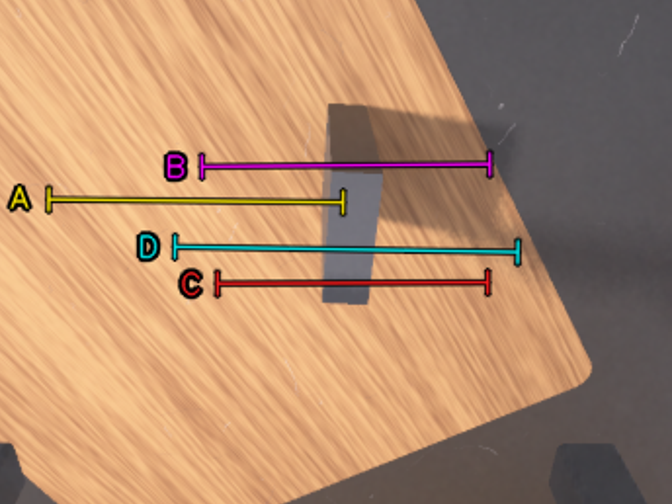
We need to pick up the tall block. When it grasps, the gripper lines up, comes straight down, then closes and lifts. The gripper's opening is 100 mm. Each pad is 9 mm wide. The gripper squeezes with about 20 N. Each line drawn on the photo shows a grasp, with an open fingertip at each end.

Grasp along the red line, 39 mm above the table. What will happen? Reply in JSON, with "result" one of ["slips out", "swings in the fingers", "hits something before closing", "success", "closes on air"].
{"result": "closes on air"}
